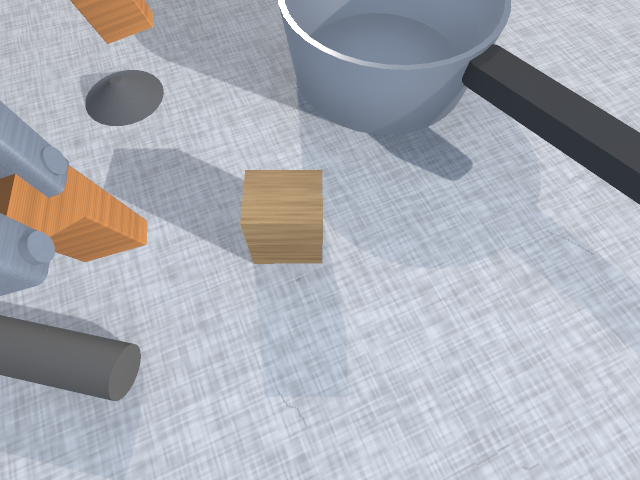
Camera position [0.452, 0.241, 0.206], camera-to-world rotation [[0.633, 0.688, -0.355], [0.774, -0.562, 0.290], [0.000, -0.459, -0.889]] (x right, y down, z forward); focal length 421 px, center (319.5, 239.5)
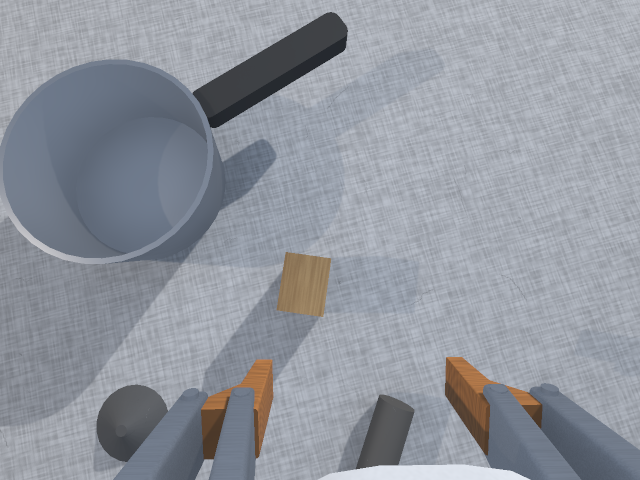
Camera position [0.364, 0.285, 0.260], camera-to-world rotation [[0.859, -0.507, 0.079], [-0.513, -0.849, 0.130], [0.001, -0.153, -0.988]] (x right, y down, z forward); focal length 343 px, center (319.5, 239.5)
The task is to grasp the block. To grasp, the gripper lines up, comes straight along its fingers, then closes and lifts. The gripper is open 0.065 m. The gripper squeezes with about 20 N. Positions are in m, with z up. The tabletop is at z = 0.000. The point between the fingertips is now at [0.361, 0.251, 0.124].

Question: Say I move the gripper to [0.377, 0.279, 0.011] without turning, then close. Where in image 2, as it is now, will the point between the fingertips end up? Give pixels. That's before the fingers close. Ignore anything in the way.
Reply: [339, 290]

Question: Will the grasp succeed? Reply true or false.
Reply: false

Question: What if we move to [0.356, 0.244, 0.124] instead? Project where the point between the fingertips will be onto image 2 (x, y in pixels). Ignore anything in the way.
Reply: [356, 402]

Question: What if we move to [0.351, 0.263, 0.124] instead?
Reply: [320, 362]

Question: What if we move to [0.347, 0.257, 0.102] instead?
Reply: [319, 368]
